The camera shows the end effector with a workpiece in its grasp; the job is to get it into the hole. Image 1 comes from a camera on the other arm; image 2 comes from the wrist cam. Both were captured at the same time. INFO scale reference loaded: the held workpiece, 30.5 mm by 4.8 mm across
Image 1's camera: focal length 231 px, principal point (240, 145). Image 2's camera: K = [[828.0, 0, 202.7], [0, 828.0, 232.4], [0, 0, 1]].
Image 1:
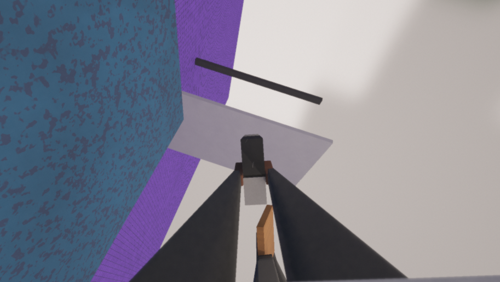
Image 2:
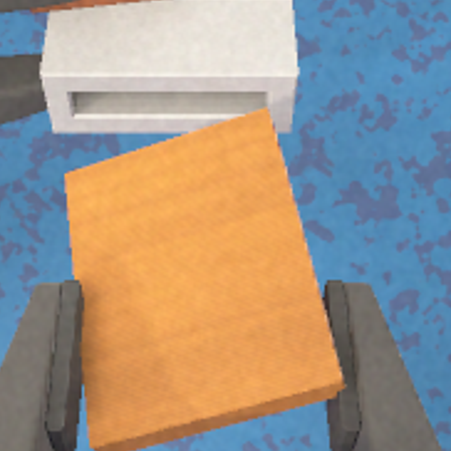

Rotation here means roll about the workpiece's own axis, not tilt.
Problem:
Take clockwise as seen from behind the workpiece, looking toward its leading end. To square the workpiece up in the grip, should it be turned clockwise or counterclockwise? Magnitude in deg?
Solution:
clockwise, 17°
